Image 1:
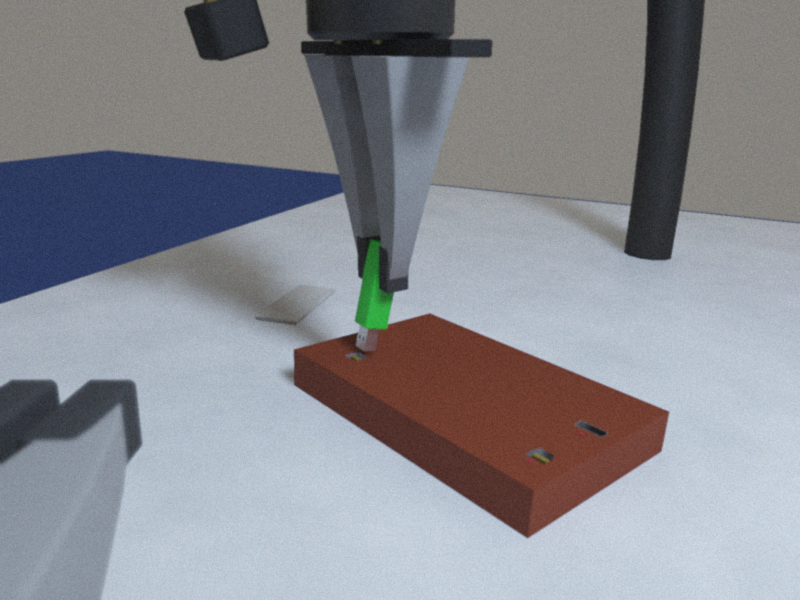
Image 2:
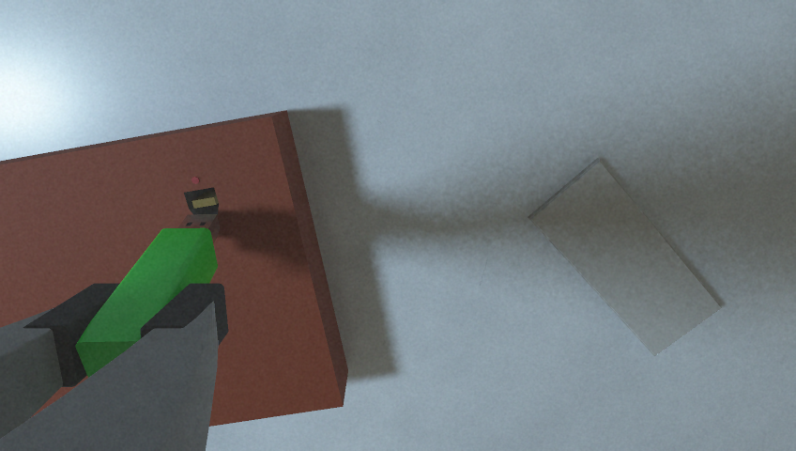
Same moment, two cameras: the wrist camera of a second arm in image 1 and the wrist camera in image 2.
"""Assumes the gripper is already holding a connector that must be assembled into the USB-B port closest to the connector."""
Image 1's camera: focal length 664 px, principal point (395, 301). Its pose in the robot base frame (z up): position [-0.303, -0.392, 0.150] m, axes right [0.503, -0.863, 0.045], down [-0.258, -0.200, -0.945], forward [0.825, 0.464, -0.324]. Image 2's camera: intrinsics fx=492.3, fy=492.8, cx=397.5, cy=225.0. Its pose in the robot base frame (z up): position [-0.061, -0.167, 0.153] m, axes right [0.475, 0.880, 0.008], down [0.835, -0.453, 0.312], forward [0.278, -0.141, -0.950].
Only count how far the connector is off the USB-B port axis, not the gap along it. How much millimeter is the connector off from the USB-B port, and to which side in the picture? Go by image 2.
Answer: 0.8 mm to the right

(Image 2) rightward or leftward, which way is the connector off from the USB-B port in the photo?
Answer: rightward

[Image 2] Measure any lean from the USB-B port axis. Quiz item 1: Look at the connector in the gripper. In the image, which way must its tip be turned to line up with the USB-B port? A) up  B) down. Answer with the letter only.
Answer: B

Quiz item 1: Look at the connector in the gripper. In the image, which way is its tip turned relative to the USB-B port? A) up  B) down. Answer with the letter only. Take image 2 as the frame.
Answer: A

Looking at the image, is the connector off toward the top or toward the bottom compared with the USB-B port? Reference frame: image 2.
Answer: It's off toward the bottom of the image.

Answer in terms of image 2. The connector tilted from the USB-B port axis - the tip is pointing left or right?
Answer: Left

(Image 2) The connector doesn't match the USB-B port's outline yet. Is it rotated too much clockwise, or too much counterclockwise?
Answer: It's rotated too much clockwise.

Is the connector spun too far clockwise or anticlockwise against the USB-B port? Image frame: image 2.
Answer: clockwise

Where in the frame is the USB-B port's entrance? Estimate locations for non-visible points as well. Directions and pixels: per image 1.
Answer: (356, 356)

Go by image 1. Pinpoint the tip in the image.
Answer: (365, 348)

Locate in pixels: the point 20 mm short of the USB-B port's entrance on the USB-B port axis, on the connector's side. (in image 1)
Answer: (357, 317)

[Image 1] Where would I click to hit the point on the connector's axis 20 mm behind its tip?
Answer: (373, 309)

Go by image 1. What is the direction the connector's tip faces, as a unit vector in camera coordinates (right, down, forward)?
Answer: [-0.19, 0.96, 0.20]

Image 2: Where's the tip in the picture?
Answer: (205, 225)

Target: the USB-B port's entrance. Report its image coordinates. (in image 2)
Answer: (202, 203)

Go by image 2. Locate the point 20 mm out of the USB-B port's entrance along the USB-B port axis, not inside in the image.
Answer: (172, 226)

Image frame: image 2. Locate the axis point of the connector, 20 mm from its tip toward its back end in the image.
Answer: (179, 265)

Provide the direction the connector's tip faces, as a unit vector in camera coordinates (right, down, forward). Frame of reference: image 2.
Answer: [-0.03, -0.49, 0.87]

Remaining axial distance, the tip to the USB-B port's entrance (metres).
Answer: 0.0026 m

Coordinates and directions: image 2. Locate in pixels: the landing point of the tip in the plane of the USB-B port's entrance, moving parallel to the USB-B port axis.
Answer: (208, 222)

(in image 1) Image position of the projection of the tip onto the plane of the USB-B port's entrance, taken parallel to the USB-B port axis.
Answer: (365, 353)
